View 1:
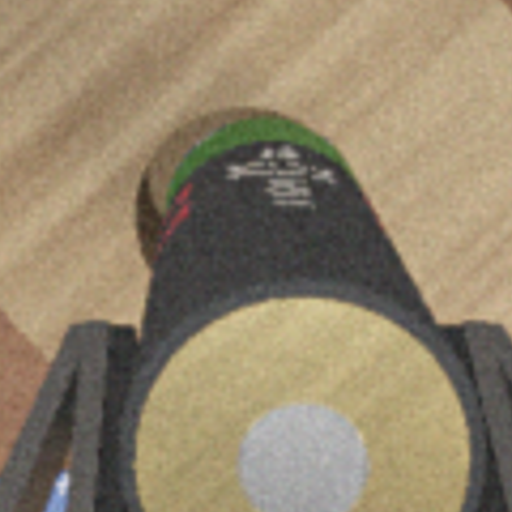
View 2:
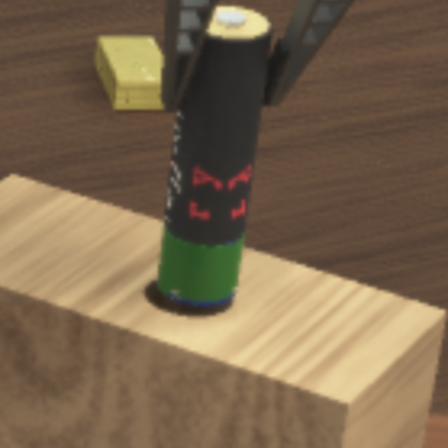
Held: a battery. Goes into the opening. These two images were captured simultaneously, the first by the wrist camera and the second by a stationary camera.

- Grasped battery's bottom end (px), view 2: (196, 287)
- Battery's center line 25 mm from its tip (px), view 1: (273, 276)
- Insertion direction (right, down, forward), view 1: [0.00, -0.13, 0.99]
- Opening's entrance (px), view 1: (243, 215)
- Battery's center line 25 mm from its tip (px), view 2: (209, 188)
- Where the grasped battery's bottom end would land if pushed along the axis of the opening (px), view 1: (262, 211)
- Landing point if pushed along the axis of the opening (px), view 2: (195, 294)
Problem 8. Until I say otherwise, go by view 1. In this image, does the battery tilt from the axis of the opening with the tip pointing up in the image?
Yes
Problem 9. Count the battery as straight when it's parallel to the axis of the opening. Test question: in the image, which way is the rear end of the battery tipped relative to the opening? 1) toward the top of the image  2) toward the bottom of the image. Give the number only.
2
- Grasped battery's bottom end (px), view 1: (263, 215)
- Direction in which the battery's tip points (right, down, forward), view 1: [0.01, -0.17, 0.99]
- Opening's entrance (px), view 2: (188, 296)
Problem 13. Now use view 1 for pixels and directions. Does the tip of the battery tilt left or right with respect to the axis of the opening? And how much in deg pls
1 deg right
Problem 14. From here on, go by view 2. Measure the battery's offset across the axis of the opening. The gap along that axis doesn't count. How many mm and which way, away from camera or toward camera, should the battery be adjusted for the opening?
1 mm toward the camera.
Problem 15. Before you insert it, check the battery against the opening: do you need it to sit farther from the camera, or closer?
Closer
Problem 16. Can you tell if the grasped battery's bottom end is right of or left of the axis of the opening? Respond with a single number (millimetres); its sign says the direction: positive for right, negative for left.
2
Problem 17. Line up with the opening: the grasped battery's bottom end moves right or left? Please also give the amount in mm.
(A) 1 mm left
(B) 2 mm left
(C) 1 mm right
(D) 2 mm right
B
